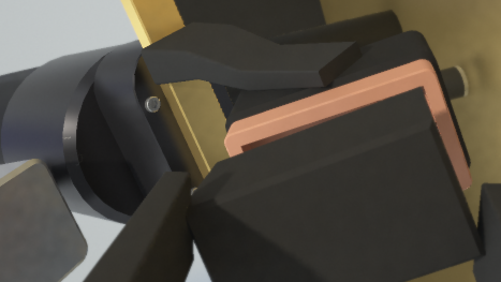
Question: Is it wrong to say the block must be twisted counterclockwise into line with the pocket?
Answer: Yes

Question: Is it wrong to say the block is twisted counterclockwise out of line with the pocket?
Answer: No

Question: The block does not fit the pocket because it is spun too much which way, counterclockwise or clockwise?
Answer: counterclockwise

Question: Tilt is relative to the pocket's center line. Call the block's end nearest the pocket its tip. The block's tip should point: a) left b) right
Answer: a

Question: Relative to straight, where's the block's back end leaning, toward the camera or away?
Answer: It's leaning toward the camera.

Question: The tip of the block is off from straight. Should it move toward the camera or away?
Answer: toward

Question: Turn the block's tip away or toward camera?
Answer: toward

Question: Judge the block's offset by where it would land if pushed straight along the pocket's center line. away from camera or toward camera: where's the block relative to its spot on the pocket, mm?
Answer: toward camera, 7 mm

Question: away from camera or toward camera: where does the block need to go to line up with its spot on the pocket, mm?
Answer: away from camera, 7 mm

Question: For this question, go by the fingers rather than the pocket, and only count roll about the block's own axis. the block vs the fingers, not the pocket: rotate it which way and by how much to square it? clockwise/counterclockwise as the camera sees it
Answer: clockwise, 24°

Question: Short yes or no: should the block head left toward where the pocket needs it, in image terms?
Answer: No
